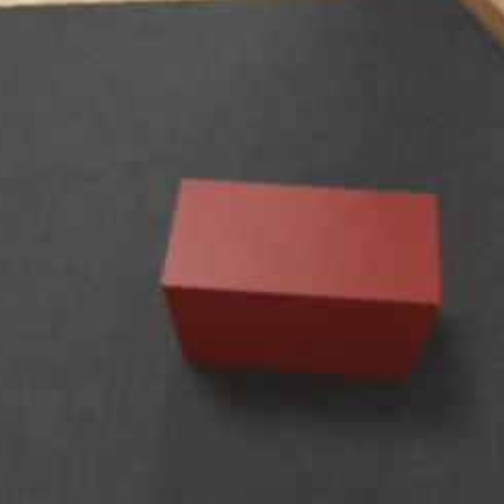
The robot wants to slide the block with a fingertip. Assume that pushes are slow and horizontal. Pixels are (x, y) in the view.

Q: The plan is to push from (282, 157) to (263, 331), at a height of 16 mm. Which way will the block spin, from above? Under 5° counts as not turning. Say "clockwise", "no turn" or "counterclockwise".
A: counterclockwise
